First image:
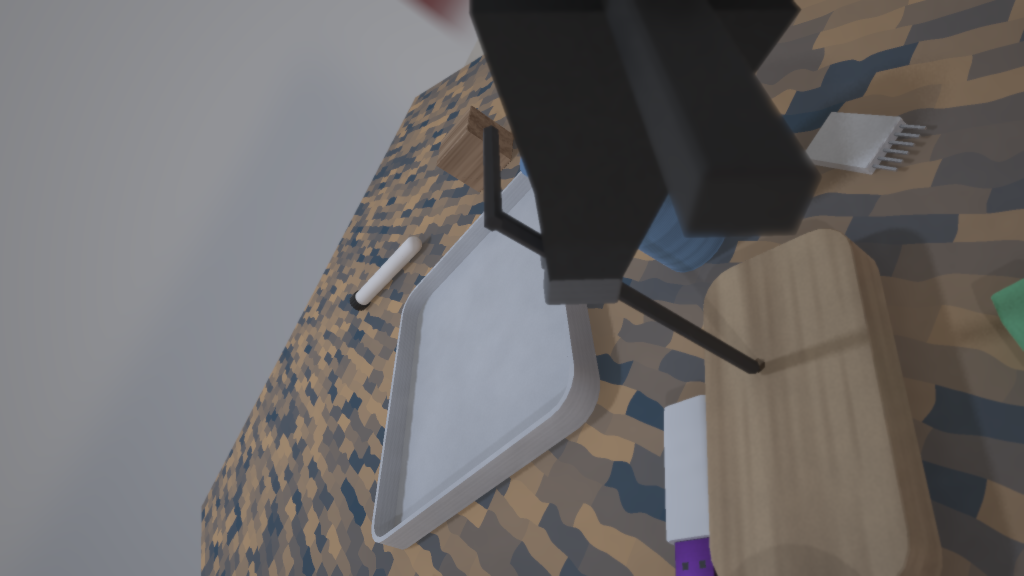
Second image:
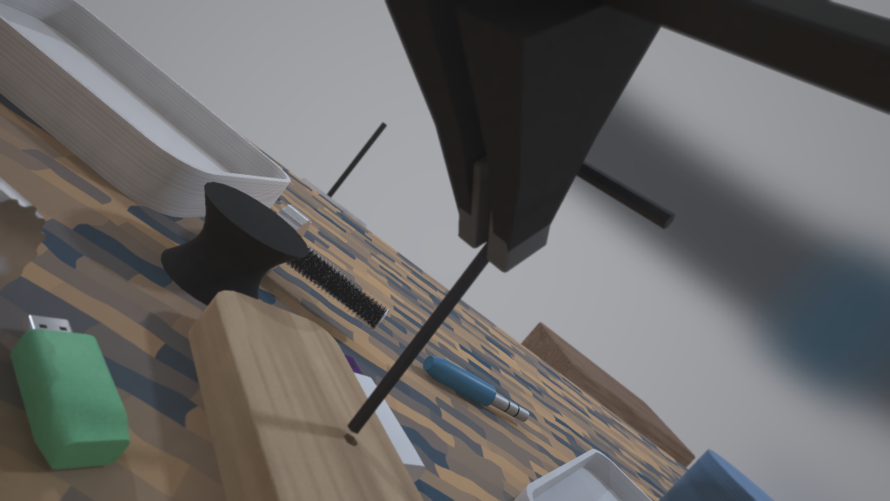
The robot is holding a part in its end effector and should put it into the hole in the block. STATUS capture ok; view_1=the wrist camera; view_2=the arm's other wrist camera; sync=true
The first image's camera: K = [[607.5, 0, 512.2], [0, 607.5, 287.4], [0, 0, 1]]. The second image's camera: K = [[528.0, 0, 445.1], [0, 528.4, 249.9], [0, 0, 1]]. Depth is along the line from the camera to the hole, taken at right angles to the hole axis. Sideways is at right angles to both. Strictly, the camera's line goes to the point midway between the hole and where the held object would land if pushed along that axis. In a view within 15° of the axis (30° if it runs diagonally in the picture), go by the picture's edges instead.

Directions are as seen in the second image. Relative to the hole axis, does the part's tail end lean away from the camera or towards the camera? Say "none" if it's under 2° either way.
none
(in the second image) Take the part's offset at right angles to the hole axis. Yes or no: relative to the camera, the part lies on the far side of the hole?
Yes
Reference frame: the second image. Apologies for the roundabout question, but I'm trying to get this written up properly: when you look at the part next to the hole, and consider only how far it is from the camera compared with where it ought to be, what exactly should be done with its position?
Move it closer to the camera
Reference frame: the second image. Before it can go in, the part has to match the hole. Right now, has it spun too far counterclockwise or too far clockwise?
counterclockwise
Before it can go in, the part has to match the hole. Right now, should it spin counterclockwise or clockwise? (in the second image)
clockwise
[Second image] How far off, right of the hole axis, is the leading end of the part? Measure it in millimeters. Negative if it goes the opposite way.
-1.3
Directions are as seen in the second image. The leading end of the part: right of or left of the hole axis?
Left
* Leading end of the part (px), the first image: (754, 368)
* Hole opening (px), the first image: (758, 365)
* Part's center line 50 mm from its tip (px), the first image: (615, 288)
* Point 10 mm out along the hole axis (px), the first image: (733, 349)
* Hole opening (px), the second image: (350, 439)
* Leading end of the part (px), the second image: (352, 428)
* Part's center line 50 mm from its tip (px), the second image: (475, 268)
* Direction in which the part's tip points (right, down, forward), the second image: [-0.60, 0.80, 0.09]
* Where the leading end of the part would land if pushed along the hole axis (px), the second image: (348, 434)
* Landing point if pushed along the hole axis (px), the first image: (758, 371)
